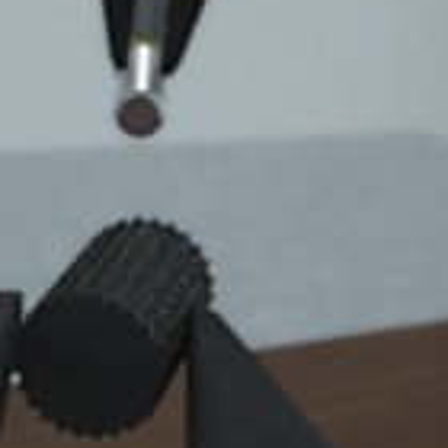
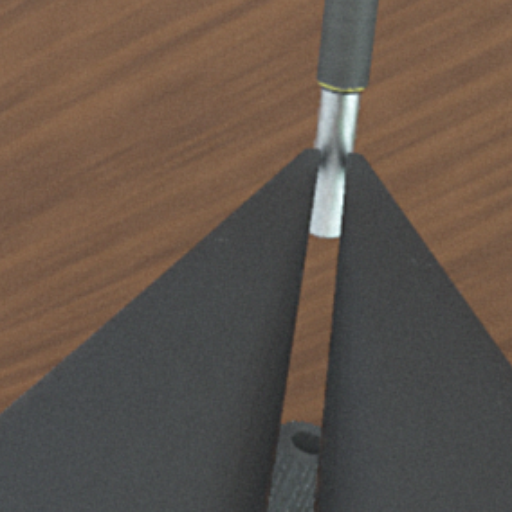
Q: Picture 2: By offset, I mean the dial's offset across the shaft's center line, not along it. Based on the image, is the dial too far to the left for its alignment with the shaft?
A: No

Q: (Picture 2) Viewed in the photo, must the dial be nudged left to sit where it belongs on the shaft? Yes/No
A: Yes

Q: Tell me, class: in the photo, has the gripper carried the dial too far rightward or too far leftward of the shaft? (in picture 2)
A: It has carried it too far rightward.

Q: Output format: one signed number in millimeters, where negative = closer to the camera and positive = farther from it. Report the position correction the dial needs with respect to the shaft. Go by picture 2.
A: -3.3

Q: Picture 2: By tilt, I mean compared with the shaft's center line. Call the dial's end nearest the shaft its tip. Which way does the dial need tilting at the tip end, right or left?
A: Left

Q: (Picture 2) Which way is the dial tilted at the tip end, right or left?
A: Right

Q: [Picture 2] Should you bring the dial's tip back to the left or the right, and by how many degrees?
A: The left, 13°
